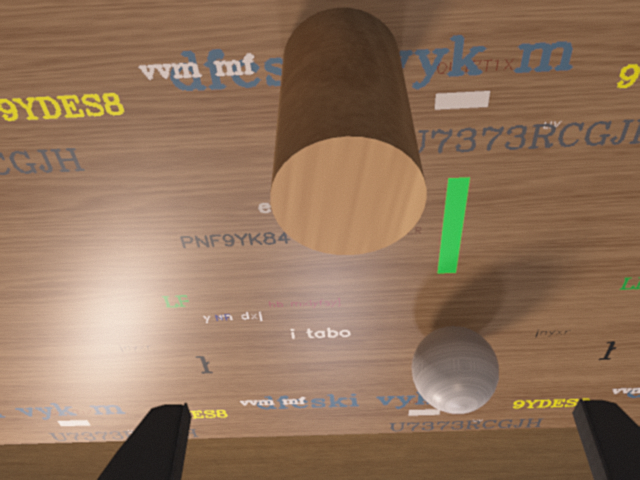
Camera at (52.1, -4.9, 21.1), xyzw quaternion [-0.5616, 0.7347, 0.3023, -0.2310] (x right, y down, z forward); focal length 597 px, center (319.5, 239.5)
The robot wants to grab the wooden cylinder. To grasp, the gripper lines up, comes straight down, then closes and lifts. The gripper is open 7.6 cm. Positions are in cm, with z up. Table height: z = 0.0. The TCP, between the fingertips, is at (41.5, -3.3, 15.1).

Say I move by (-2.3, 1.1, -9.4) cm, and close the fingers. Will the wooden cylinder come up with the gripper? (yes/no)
no

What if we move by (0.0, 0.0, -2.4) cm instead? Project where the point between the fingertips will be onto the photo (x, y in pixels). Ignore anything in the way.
(373, 310)

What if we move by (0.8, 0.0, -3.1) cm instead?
(364, 265)

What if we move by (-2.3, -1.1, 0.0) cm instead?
(450, 453)

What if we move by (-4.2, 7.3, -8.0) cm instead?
(190, 293)

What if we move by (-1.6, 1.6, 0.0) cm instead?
(322, 453)

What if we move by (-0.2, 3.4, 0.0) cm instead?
(224, 434)
